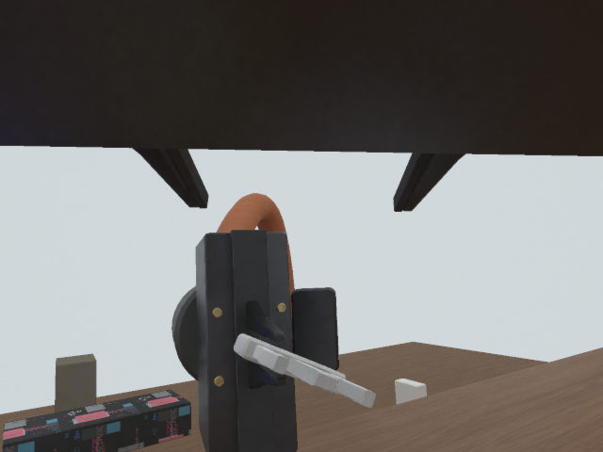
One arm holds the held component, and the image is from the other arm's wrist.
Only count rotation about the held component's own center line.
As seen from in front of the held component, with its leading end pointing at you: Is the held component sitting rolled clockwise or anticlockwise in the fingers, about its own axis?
Clockwise

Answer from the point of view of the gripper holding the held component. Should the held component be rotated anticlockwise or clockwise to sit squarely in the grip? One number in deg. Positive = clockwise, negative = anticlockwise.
+26.1

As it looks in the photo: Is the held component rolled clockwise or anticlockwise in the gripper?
Clockwise

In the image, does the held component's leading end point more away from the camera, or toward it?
Toward
